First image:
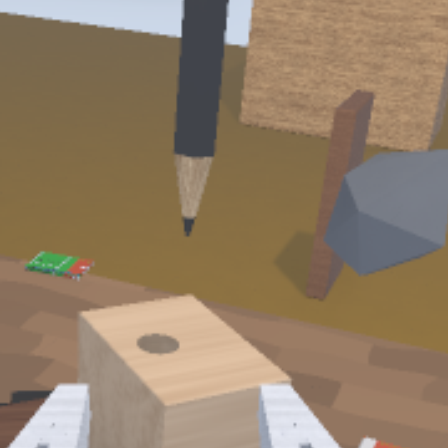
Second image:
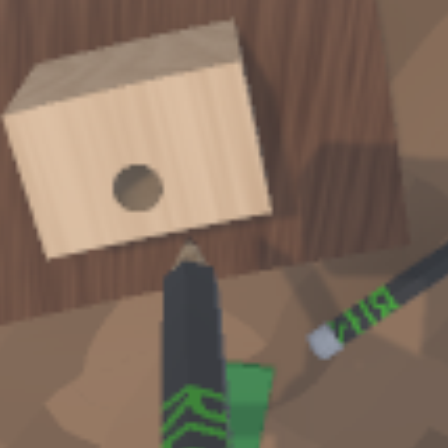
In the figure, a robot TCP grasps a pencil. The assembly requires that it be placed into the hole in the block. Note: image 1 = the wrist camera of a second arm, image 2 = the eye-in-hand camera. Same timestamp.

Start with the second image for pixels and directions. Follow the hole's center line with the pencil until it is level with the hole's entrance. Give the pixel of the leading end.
[191, 180]

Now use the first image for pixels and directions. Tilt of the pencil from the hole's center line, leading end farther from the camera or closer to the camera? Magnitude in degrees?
farther, 1°

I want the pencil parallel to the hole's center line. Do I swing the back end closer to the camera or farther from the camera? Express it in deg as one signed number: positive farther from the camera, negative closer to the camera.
1

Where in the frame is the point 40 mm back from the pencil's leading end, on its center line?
[202, 50]

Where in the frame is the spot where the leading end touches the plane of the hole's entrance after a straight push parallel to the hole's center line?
[177, 365]

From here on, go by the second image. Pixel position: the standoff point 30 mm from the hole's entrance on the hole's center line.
[128, 241]

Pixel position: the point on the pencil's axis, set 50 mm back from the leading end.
[194, 378]

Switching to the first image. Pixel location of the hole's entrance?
[158, 343]

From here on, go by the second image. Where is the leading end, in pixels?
[189, 240]

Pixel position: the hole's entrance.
[137, 188]

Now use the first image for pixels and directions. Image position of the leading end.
[187, 235]

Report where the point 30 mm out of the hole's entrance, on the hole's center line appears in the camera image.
[165, 233]

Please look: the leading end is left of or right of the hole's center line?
right

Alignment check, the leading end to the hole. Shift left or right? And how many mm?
left, 5.2 mm

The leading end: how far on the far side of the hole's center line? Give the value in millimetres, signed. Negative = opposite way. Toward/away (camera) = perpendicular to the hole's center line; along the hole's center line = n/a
-10.8

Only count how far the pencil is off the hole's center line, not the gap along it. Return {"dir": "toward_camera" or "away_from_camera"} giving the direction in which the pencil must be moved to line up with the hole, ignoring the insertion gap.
{"dir": "away_from_camera"}
